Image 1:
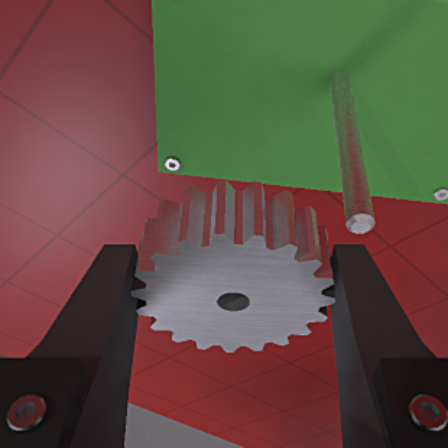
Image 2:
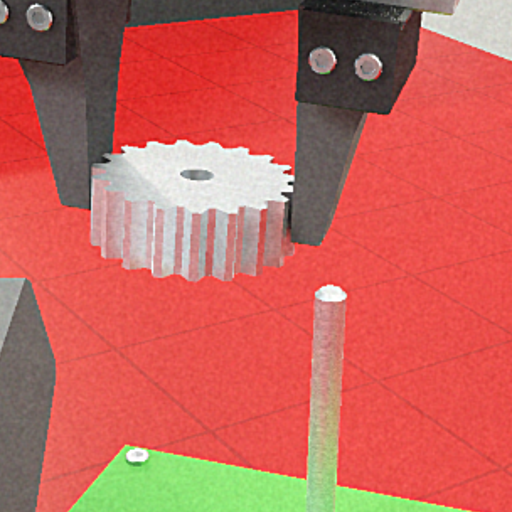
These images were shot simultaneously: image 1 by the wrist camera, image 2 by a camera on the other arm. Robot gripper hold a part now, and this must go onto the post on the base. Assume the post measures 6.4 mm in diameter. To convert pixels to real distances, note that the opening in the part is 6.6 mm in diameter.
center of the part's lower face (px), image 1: (234, 250)
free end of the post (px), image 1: (360, 227)
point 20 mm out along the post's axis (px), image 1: (371, 301)
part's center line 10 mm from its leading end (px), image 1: (233, 287)
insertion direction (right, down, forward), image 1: [0.05, -0.76, 0.65]
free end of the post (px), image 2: (330, 290)
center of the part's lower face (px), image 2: (193, 239)
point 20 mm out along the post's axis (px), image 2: (335, 196)
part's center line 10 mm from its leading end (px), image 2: (196, 192)
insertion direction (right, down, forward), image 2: [-0.07, 0.91, 0.41]
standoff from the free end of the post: 8 mm
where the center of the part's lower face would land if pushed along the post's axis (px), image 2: (193, 274)
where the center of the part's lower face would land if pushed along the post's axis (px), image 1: (236, 224)
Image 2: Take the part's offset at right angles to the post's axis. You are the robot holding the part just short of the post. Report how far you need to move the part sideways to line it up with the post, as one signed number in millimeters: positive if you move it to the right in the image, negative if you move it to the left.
+27 mm
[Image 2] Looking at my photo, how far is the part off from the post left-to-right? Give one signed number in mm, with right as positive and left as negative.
-27 mm
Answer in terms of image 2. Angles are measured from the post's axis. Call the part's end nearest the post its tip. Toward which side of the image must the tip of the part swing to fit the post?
Right
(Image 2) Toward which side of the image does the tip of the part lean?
Left
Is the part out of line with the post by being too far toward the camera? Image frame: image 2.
No
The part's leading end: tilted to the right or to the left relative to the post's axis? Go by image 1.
left
